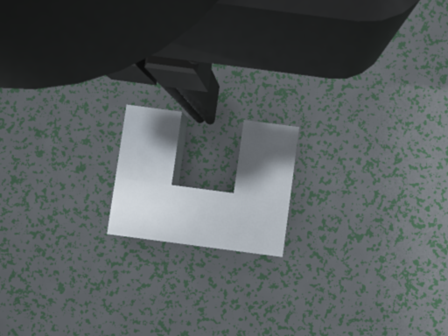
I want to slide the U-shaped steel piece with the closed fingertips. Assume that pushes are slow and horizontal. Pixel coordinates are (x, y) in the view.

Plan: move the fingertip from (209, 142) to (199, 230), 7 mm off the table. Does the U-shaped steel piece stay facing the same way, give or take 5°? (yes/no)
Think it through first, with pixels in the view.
In the view, it goes mostly down.
The center of mass is at (205, 187).
The push's line passes through the center of mass.
Pushing down, through the center of mass, slides it with almost no turn.
Answer: yes
